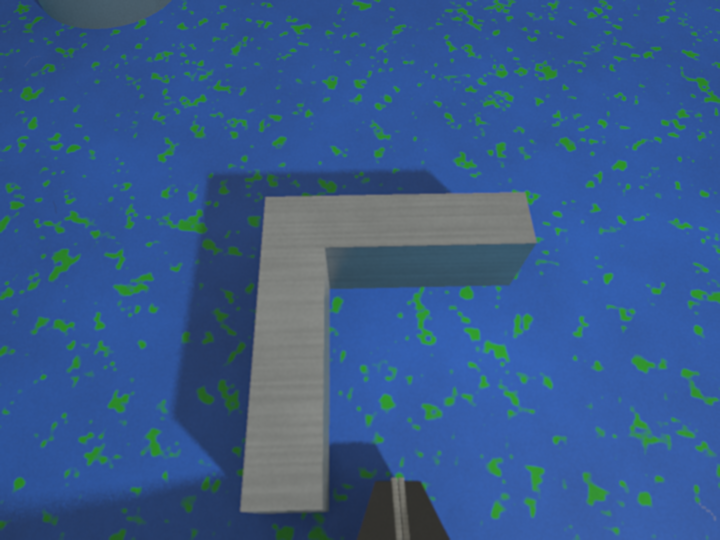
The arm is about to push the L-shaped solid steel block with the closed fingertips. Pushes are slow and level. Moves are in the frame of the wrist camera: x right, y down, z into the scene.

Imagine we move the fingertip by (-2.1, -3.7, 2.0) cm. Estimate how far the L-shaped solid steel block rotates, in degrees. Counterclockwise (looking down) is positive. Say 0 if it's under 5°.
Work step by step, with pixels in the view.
The push goes from (396, 494) to (320, 337).
In the view, it goes mostly up.
The center of mass is at (352, 300). Projected to the push's height, it's at (352, 310).
The push's line passes left of the center of mass.
Pushing up, left of the center of mass, turns it clockwise.
Answer: -18

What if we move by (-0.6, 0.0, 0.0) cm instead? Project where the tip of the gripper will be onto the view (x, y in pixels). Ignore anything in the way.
(374, 494)
